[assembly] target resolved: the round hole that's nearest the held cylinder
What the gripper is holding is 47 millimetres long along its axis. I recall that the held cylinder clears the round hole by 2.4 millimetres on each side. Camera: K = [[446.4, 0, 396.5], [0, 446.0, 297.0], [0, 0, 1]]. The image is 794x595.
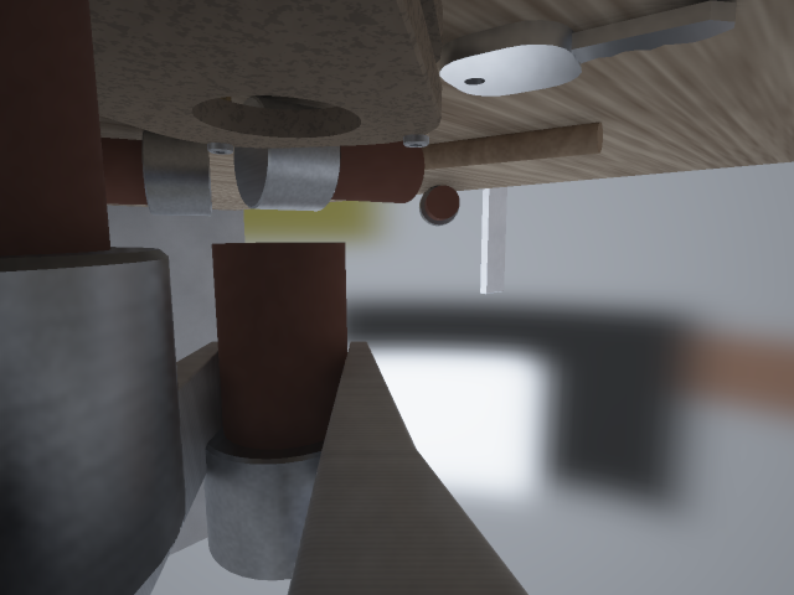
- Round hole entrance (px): (280, 120)
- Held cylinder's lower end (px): (280, 243)
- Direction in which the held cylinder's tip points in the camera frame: [-0.01, -0.99, -0.14]
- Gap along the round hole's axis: 18.6 mm
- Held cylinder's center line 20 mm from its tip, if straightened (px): (285, 368)
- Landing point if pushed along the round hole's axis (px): (276, 117)
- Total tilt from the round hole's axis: 0.3°
